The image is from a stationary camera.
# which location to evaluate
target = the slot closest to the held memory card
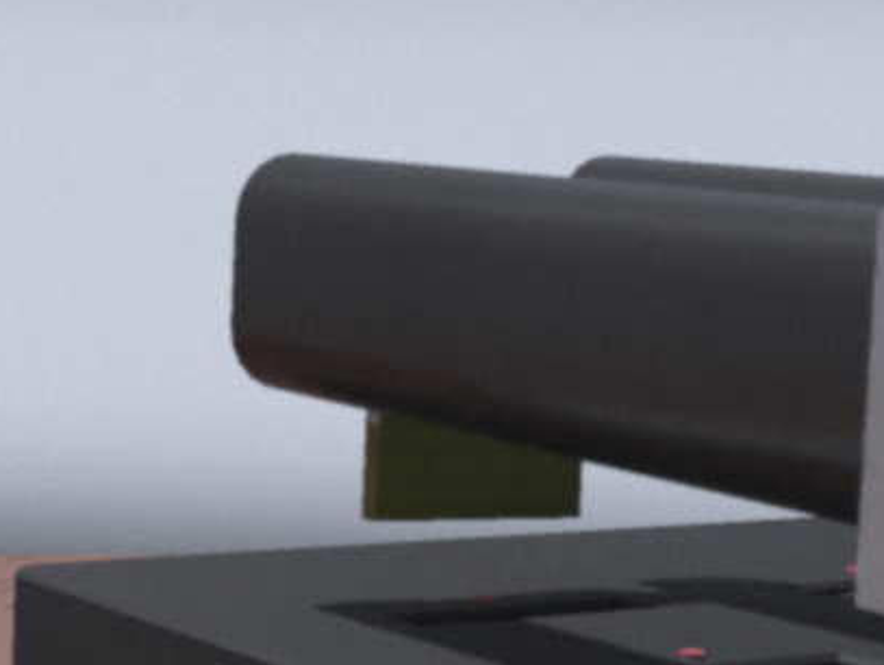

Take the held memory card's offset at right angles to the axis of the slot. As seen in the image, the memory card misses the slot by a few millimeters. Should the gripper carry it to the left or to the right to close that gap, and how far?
To the right, 5.0 mm

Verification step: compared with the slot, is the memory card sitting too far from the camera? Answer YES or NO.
YES

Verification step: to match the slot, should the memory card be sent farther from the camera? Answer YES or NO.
NO

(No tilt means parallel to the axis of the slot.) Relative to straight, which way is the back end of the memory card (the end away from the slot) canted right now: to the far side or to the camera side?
Far side

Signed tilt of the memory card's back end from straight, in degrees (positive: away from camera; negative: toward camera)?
+3°
